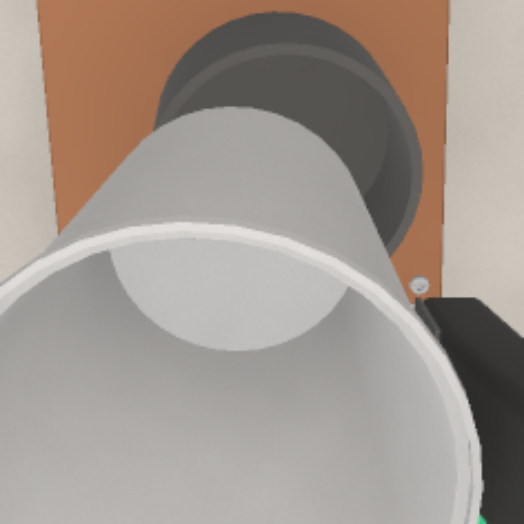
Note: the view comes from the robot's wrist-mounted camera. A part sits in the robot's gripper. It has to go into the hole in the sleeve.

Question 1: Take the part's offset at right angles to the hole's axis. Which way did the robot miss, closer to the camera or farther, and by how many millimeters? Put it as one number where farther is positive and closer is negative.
+2.7 mm
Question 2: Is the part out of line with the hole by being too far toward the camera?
No
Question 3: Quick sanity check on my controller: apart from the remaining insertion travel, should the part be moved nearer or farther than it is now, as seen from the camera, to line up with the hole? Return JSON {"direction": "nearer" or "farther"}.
{"direction": "nearer"}
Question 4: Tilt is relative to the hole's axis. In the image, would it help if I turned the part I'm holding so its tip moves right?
No
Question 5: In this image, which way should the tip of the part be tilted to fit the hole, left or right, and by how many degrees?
Left, 4 degrees
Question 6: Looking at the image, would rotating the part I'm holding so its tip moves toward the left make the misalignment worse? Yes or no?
No
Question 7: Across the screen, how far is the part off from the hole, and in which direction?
10.6 mm to the left
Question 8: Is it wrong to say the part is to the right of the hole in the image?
Yes
